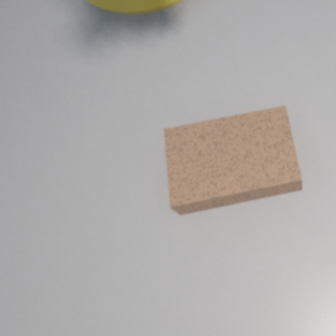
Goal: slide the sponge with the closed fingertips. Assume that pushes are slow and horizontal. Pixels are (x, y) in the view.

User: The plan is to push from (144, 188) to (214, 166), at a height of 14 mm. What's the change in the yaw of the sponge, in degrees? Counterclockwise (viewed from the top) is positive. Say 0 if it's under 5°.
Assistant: 0

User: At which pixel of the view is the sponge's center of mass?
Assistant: (233, 159)

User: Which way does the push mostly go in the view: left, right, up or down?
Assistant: right
